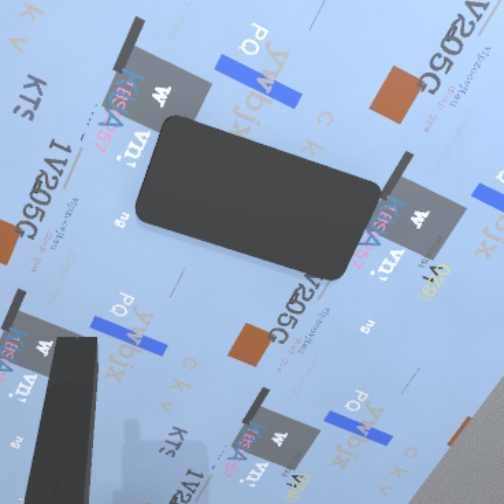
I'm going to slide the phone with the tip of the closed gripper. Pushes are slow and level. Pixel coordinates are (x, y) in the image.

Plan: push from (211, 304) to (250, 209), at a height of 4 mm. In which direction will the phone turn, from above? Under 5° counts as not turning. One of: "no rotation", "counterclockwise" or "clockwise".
no rotation
